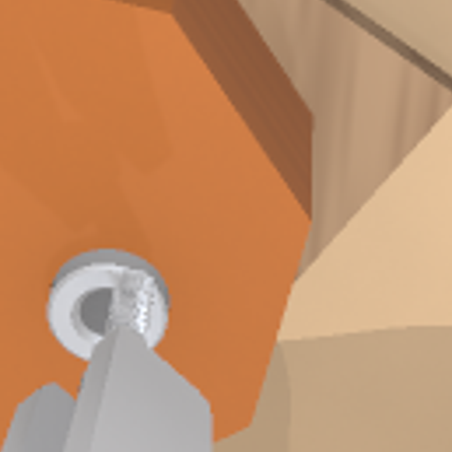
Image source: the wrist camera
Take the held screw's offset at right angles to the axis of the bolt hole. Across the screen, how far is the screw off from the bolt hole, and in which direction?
2 mm to the right

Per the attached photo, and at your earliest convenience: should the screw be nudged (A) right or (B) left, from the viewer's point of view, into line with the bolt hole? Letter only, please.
B

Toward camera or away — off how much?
4 mm toward the camera.
